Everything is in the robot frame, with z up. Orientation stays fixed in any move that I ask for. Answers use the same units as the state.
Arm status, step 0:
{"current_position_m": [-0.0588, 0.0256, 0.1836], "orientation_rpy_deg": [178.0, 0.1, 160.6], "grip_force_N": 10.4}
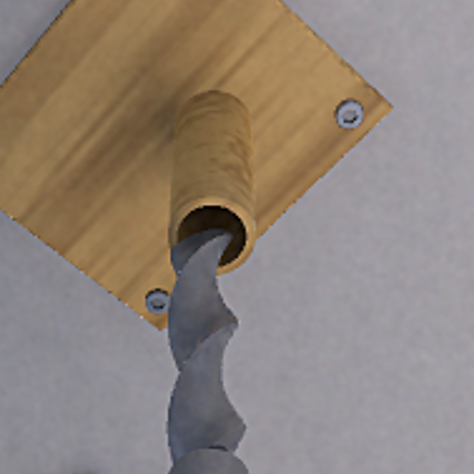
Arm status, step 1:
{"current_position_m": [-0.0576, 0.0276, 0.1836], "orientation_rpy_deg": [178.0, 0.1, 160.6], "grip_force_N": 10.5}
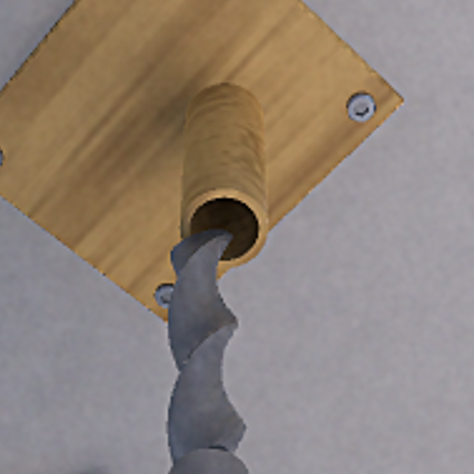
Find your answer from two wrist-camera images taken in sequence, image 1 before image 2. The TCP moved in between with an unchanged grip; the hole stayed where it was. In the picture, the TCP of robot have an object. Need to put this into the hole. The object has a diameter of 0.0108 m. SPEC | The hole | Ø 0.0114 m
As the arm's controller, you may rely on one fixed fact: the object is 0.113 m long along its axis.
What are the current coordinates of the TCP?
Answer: [-0.0576, 0.0276, 0.1836]

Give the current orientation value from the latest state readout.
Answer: [178.0, 0.1, 160.6]
